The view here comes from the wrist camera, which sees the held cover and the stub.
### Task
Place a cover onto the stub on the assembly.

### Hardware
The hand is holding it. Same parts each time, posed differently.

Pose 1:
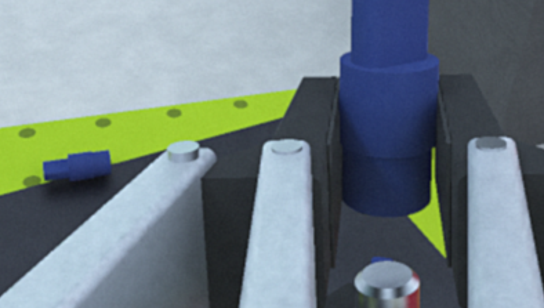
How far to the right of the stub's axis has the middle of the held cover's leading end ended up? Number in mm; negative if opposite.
0.2

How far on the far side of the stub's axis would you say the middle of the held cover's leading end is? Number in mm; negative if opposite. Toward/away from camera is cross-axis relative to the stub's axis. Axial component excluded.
5.5

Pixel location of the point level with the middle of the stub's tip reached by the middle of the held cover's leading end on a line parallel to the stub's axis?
(387, 258)

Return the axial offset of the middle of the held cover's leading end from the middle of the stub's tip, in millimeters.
12.5 mm

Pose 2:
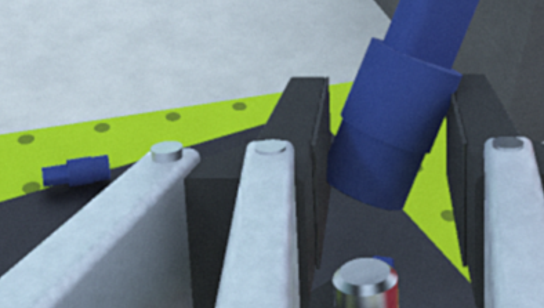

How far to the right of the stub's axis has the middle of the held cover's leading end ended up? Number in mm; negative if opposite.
0.2

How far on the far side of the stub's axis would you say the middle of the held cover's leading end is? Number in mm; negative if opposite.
4.5

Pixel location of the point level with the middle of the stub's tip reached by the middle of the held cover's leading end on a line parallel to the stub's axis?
(365, 258)

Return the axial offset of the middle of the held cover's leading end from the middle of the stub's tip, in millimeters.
14.0 mm

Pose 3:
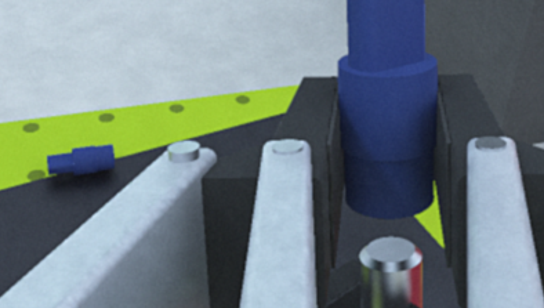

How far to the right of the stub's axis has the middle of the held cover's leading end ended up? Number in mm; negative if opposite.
0.0

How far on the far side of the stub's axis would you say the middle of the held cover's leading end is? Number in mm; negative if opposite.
0.0

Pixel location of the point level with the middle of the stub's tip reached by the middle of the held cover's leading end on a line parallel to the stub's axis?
(390, 249)

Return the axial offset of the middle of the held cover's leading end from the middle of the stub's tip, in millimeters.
10.4 mm

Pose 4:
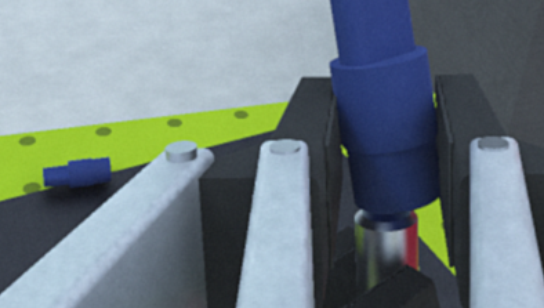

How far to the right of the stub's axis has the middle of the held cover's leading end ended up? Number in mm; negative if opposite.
2.5

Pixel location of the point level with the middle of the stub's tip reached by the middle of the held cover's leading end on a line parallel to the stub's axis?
(399, 210)

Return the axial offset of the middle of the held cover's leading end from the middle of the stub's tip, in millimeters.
2.9 mm
